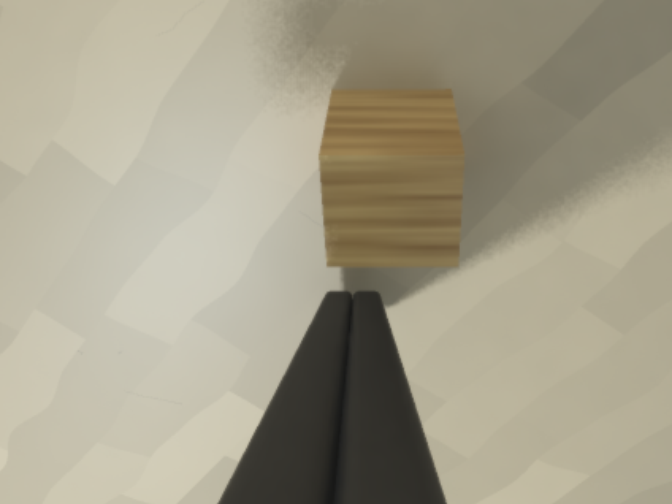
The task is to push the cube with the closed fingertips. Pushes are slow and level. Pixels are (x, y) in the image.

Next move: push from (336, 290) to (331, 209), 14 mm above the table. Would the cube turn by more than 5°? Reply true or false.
true
